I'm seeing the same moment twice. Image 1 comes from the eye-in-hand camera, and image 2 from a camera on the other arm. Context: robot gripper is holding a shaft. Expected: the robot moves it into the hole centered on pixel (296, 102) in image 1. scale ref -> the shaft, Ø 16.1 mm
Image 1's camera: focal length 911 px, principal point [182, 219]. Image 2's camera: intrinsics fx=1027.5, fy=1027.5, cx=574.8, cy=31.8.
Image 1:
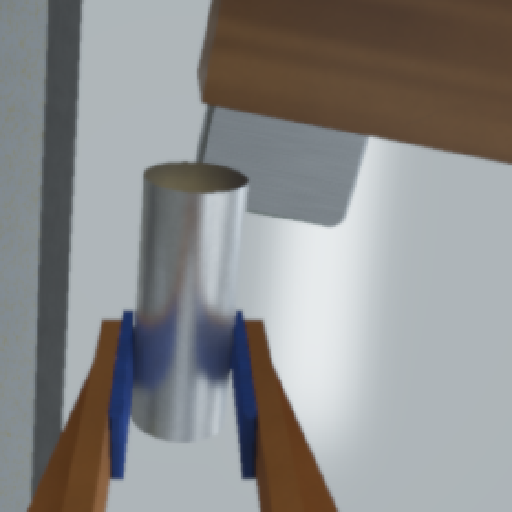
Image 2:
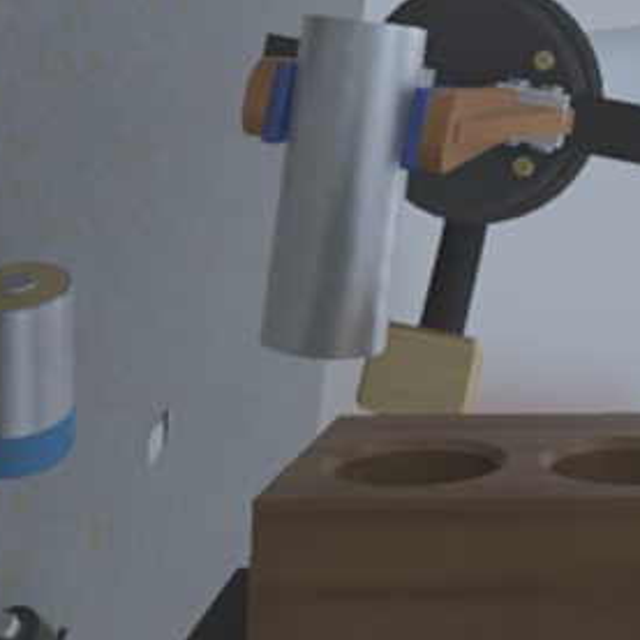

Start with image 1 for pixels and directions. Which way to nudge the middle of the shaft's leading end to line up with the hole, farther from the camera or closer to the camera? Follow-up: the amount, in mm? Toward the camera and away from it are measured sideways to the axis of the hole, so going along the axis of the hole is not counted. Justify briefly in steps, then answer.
Tip at [195, 176], hole at [296, 102]
Gap along the axis ≈ 13.5 mm
Pushed straight in, it lands at [213, 89]
Its miss has a component of 3.9 px closer to the camera
Scale that way ≈ 0.63 px/mm
Offset = 3.9 / 0.63 = 6.2 mm
Answer: 6.2 mm farther
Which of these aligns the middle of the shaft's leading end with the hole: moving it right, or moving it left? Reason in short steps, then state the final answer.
Tip at [195, 176], hole at [296, 102]
Gap along the axis ≈ 13.5 mm
Pushed straight in, it lands at [213, 89]
Its miss has a component of 83.9 px left
Scale that way ≈ 6.6 px/mm
Offset = 83.9 / 6.6 = 12.7 mm
Answer: Right
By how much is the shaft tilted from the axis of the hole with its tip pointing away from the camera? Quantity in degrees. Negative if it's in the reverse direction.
-7
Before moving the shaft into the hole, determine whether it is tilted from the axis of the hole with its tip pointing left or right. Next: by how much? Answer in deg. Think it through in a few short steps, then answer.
Tip at [195, 176]
30 mm back along its center line: [182, 351]
If it were straight, that would be at [159, 356]
The difference has a component of 21.4 px right
At about 6.18 px/mm, that's 21.4 / 6.18 = 3.5 mm
Its tail end leans asin(3.5 / 30) = 7° that way, so its tip points left
Answer: 7° left
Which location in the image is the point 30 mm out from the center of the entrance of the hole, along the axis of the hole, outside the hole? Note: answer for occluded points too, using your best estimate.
[255, 283]
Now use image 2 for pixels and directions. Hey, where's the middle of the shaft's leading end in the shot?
[322, 341]
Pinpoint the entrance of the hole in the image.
[416, 459]
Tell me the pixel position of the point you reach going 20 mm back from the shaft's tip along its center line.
[343, 188]
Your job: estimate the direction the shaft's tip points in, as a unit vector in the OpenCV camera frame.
[-0.12, 0.99, -0.05]
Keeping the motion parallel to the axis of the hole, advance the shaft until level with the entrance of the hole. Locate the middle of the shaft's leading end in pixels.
[319, 450]
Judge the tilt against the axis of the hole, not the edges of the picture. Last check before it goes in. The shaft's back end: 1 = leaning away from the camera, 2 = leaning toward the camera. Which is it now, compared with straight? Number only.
2
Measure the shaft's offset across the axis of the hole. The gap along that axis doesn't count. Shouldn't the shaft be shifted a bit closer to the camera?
Yes
